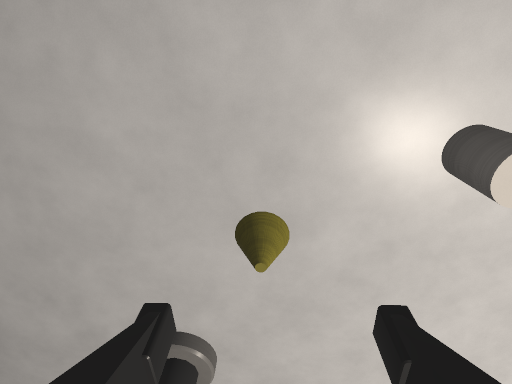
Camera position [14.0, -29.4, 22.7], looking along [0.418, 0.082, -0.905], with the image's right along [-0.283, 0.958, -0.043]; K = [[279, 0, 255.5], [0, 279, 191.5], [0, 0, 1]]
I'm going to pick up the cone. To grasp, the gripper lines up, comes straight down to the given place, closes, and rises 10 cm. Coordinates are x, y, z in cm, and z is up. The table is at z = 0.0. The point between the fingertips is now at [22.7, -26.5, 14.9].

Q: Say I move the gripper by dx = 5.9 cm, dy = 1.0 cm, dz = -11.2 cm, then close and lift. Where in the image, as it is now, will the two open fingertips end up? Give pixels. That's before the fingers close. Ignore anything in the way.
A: [214, 257] and [307, 257]

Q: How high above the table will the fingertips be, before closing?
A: 3.7 cm

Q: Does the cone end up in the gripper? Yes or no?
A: Yes
